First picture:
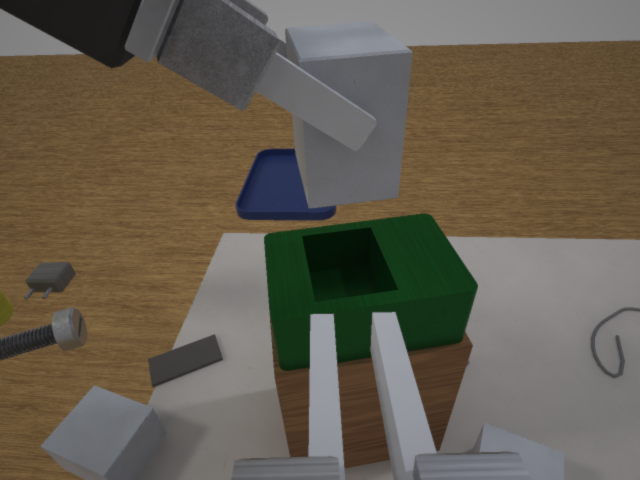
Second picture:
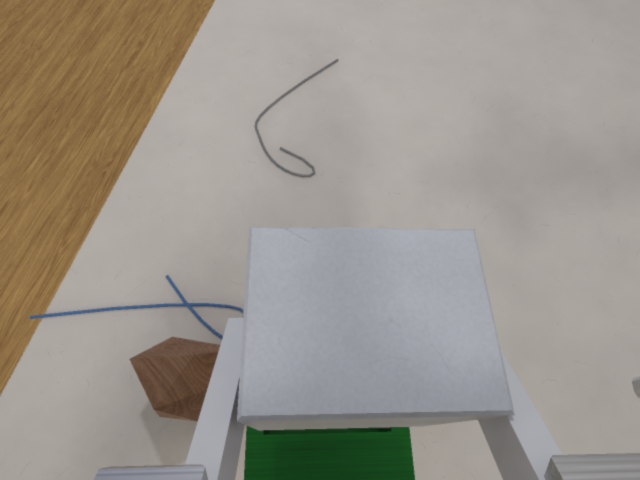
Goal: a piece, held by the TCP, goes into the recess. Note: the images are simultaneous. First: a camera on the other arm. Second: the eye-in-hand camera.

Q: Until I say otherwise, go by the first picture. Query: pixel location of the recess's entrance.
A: (345, 260)
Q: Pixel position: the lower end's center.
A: (342, 175)
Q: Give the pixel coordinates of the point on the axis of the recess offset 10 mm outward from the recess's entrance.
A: (345, 246)
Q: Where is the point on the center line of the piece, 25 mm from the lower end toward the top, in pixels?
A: (341, 121)
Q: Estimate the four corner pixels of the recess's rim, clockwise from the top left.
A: (301, 236), (370, 227), (398, 289), (315, 302)
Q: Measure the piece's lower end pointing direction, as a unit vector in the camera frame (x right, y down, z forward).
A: [0.04, 0.78, 0.63]
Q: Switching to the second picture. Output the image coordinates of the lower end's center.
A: (338, 363)
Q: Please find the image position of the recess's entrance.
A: (326, 380)
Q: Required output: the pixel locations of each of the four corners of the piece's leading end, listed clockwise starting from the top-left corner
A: (265, 309), (405, 308), (418, 423), (261, 427)
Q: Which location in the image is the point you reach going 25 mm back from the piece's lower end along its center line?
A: (349, 346)
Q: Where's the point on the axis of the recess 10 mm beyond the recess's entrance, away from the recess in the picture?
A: (328, 377)
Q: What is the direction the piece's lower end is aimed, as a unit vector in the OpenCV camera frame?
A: [-0.07, 0.45, 0.89]
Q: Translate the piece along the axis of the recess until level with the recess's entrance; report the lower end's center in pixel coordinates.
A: (326, 384)
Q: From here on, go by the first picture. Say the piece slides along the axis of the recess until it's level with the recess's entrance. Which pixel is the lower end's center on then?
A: (342, 261)
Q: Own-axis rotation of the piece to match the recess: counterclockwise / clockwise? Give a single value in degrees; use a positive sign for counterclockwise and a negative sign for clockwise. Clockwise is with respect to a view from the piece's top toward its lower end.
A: 0
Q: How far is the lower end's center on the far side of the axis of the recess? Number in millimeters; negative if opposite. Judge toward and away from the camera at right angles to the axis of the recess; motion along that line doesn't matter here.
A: -0.3
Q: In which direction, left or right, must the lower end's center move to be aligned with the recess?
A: Right
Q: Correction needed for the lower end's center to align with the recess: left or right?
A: Right
